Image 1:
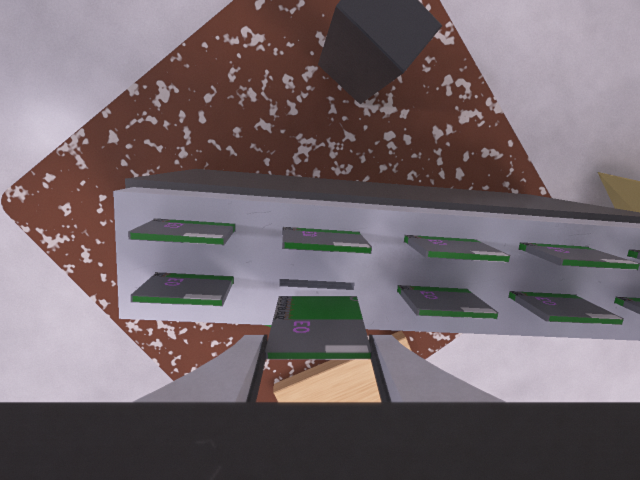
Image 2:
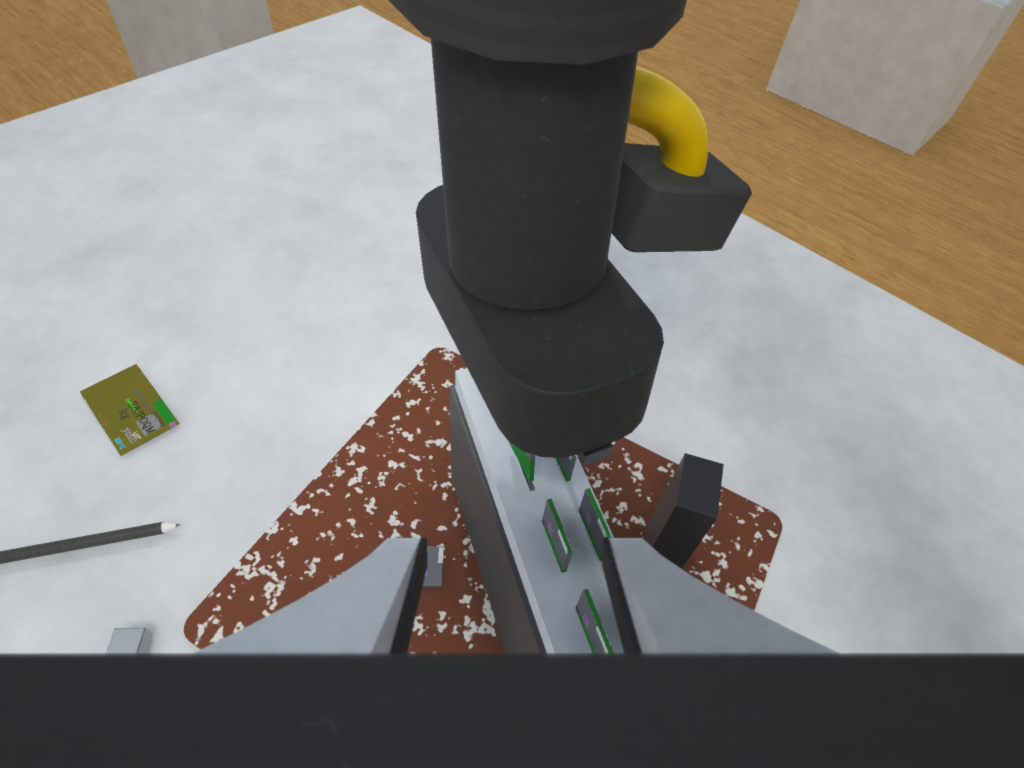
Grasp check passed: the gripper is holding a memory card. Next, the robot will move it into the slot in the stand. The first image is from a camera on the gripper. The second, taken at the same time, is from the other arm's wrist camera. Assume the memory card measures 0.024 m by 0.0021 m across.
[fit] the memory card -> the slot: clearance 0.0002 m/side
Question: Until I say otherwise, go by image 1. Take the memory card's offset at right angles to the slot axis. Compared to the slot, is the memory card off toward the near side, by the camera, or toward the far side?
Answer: Toward the far side, 2.0 mm.

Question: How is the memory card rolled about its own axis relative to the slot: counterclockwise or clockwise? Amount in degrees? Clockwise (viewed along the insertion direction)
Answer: Counterclockwise, 5 degrees

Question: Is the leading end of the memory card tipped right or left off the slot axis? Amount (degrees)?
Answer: Right, 4 degrees

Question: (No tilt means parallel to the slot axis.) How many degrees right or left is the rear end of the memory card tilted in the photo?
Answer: 4° left.
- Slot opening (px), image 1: (317, 284)
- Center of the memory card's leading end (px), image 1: (317, 298)
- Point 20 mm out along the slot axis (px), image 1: (322, 309)
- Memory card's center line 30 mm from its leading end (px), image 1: (318, 351)
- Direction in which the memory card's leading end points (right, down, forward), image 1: [0.00, -0.27, 0.96]
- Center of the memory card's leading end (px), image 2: (520, 460)
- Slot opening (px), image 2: (523, 467)
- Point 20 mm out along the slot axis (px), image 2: (527, 443)
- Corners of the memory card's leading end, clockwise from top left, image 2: (507, 440), (512, 439), (533, 480), (529, 482)
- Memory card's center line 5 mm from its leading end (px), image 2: (520, 453)
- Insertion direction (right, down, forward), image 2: [-0.06, 0.61, 0.79]
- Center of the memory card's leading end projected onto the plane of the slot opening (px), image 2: (519, 468)
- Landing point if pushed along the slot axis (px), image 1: (316, 290)

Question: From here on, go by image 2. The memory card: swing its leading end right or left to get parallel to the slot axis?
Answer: Left

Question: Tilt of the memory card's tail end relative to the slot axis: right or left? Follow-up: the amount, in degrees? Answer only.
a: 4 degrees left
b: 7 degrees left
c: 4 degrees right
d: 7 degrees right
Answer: a
